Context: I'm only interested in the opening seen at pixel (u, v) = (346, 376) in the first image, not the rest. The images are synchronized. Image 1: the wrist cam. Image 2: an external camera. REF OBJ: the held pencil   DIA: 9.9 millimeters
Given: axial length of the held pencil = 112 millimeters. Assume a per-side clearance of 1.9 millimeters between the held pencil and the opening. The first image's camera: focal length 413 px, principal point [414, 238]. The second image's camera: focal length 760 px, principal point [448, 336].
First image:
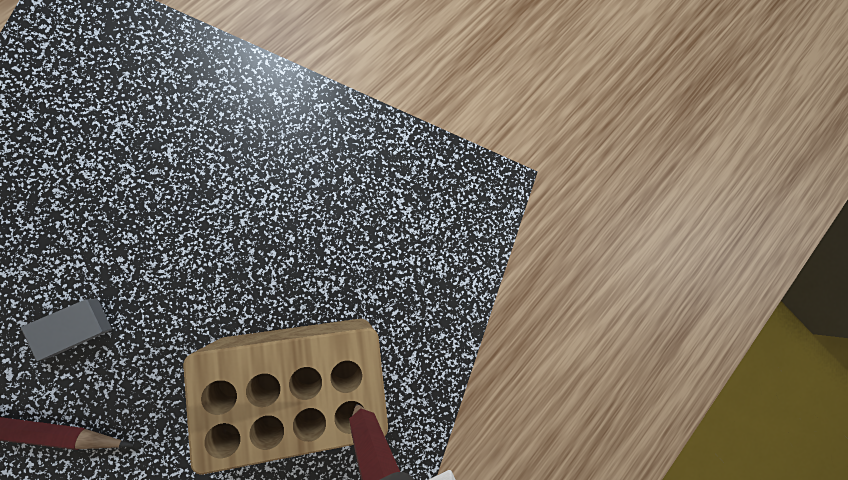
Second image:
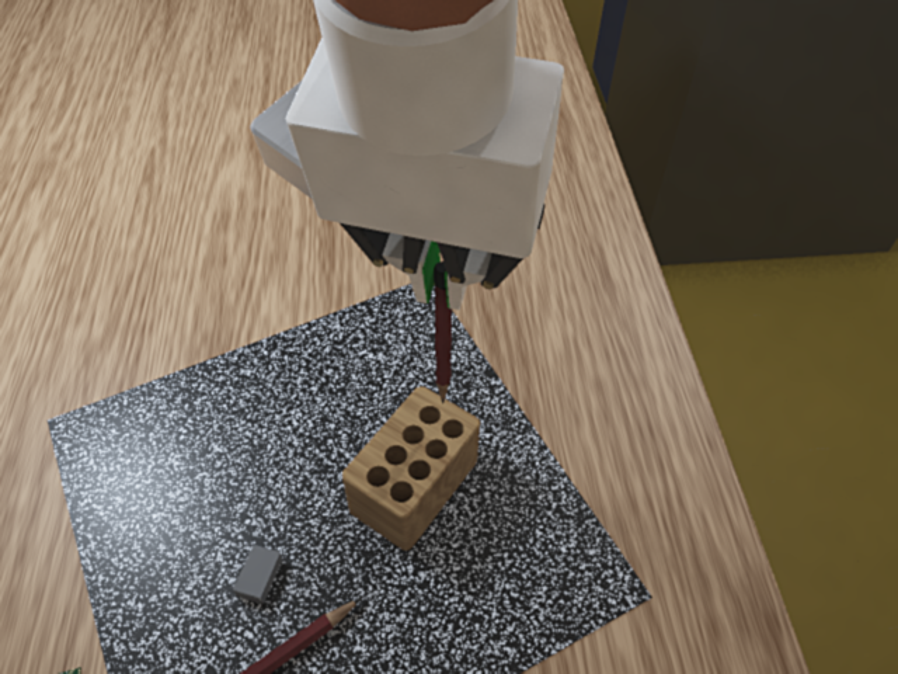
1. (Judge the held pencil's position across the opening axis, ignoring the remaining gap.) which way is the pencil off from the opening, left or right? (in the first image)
right

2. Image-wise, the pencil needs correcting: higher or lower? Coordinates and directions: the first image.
Higher

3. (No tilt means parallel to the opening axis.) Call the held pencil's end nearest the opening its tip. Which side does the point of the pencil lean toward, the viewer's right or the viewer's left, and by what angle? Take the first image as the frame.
The viewer's left, 2°

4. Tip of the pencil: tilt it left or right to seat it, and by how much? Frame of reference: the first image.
Right by 2°

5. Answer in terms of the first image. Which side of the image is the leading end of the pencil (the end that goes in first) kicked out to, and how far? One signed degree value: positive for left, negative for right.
2°

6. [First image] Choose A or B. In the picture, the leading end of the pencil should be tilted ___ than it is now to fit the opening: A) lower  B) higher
B
